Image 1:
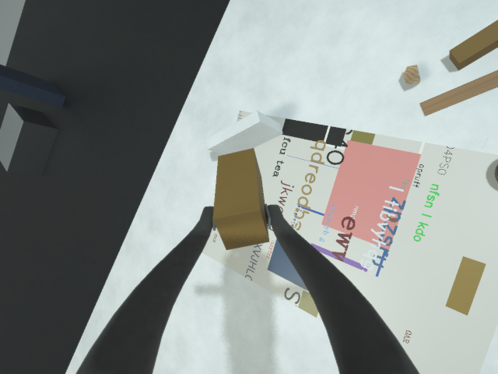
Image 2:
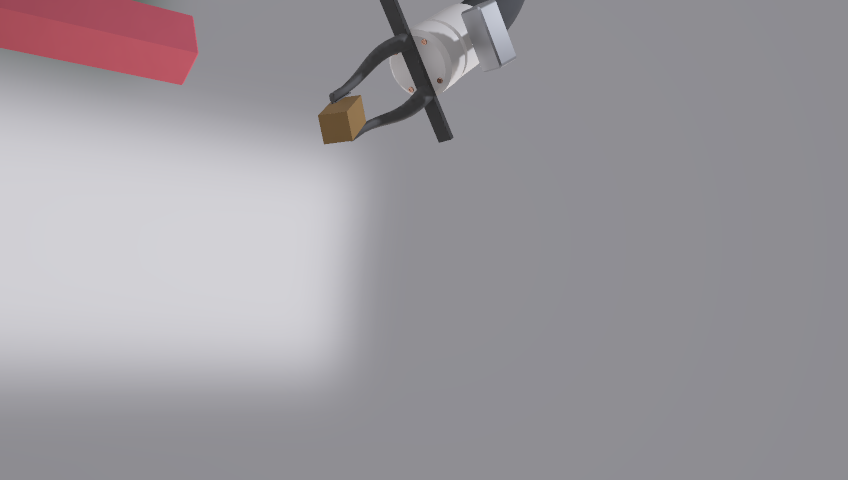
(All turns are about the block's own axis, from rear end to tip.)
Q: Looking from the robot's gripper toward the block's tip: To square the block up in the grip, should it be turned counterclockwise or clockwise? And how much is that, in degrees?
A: 13° clockwise
